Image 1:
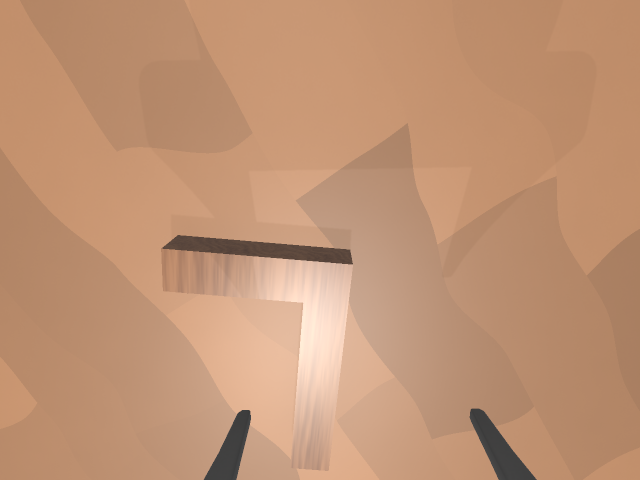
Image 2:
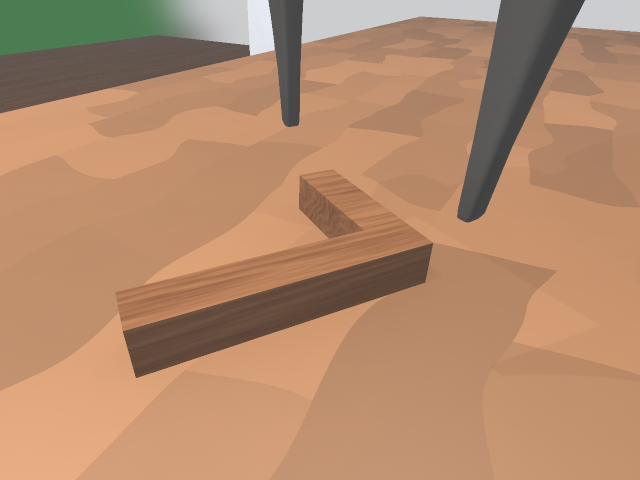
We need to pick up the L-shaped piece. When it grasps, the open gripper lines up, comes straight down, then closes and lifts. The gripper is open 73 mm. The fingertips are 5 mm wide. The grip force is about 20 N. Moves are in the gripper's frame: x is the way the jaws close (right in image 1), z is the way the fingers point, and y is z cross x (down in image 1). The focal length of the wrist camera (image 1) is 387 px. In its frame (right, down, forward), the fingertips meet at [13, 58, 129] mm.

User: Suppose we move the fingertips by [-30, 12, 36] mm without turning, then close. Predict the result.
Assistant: The fingers miss it, and close on air.
